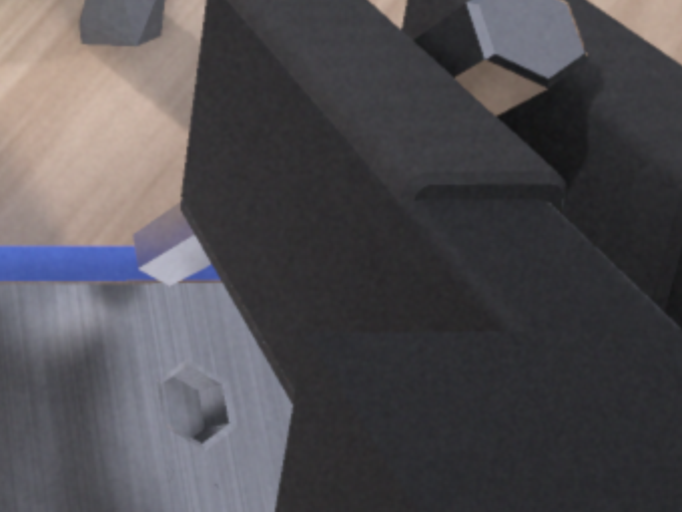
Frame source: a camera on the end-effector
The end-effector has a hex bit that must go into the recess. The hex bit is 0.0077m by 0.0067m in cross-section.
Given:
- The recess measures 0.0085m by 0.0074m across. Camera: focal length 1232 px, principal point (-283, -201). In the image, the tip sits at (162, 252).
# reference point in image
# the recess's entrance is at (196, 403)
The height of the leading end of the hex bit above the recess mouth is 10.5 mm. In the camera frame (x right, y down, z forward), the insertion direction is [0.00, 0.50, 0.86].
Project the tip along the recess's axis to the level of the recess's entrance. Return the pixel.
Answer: (136, 267)
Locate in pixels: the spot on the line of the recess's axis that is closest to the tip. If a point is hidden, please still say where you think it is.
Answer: (227, 396)
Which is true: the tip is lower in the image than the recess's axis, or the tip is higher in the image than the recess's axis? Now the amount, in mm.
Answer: higher, 16.0 mm
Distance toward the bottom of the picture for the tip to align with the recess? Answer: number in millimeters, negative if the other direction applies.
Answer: +16.0
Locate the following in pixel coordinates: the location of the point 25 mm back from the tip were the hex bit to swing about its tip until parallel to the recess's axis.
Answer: (238, 206)
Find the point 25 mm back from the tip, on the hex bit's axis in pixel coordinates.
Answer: (238, 206)
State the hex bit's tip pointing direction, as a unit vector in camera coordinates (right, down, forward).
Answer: [0.00, 0.50, 0.86]
